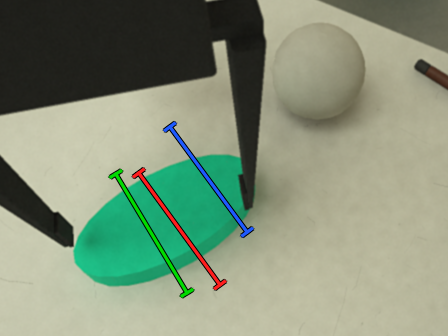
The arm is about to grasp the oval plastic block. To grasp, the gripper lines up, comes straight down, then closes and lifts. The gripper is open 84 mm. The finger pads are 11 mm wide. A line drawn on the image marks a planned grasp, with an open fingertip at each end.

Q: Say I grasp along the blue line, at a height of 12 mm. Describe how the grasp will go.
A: It's held firmly, and lifts cleanly.
